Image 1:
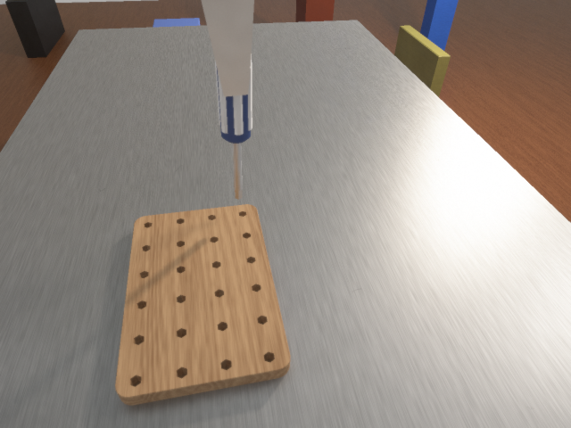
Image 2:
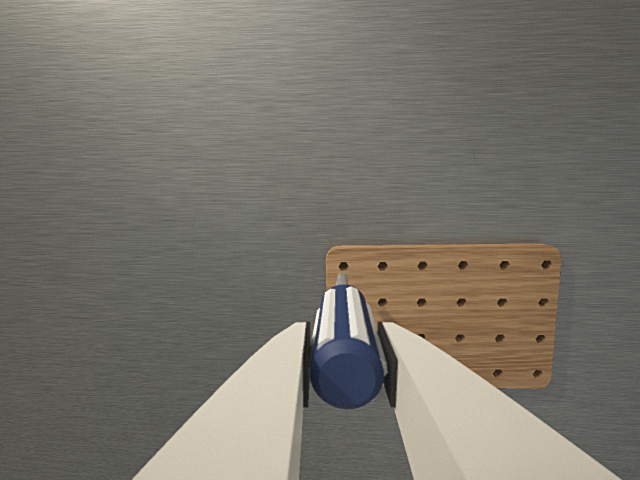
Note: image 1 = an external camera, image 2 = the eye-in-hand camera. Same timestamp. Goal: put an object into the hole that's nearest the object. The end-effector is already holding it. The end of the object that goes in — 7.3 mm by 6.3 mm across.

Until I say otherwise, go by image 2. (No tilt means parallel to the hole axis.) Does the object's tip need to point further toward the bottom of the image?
No
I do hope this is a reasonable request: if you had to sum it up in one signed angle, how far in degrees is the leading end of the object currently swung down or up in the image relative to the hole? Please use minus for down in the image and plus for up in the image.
-2°
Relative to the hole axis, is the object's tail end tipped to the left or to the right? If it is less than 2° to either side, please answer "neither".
neither
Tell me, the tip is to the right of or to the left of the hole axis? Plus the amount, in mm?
left, 1.0 mm
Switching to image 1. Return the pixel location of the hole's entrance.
(242, 213)
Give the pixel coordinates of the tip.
(238, 197)
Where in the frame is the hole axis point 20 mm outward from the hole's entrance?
(241, 197)
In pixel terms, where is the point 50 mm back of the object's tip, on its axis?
(236, 149)
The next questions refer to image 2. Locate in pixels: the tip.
(342, 276)
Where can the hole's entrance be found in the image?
(343, 266)
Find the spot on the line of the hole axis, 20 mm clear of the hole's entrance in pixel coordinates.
(343, 273)
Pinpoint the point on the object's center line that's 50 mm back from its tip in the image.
(343, 298)
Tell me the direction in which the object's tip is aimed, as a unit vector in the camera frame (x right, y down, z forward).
[0.05, -0.13, 0.99]
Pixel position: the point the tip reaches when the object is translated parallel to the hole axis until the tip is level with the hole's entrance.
(342, 269)
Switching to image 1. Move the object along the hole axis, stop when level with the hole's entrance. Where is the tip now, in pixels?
(239, 213)
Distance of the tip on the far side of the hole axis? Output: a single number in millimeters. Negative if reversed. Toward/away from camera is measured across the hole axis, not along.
0.9
